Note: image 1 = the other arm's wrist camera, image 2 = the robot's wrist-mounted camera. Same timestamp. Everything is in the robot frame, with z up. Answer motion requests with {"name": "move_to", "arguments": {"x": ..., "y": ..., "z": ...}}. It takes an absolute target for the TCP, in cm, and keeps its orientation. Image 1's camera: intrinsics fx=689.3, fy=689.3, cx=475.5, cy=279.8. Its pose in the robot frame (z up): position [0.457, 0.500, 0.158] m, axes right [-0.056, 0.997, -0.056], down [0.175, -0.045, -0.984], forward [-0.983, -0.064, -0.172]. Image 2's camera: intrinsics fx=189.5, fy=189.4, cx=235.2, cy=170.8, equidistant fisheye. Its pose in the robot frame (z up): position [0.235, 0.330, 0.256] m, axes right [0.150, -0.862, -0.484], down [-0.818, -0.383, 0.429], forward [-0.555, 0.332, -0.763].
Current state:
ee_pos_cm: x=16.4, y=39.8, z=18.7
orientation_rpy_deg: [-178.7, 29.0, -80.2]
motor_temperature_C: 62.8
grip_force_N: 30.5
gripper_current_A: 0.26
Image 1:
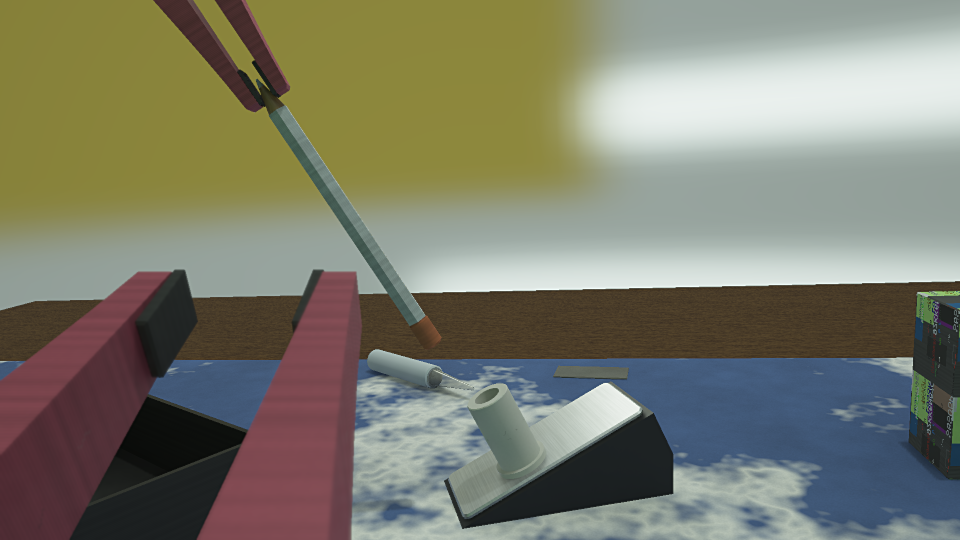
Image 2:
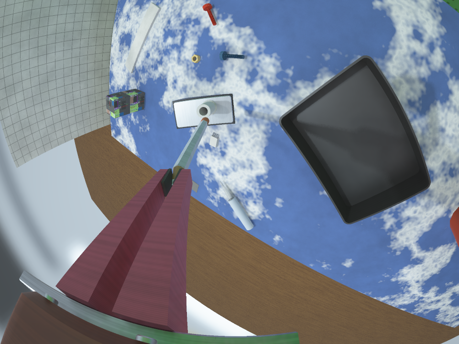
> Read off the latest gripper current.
0.26 A

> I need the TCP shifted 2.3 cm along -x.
{"name": "move_to", "arguments": {"x": 14.1, "y": 39.8, "z": 18.7}}
